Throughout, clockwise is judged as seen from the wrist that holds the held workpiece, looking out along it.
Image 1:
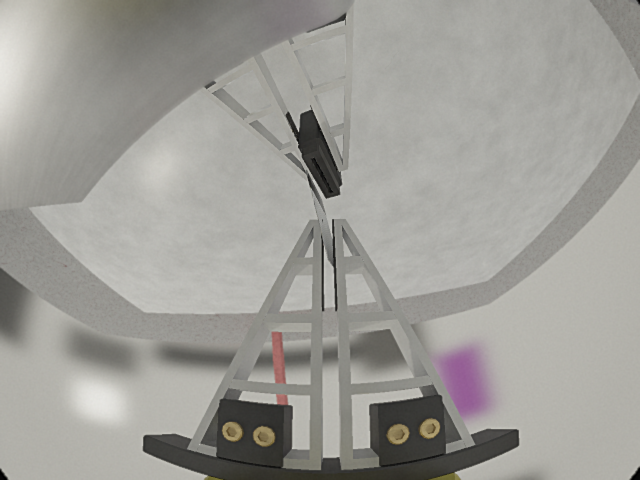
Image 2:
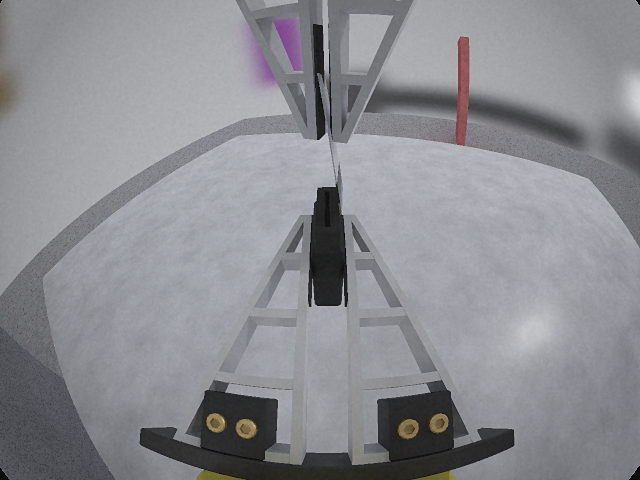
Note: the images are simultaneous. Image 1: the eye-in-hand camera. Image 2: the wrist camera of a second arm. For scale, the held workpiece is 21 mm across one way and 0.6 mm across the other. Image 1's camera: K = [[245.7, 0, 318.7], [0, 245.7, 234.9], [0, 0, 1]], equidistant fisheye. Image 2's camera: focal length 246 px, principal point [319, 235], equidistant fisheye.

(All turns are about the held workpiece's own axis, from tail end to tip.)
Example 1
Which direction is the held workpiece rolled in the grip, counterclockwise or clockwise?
counterclockwise

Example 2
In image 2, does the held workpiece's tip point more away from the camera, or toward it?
away
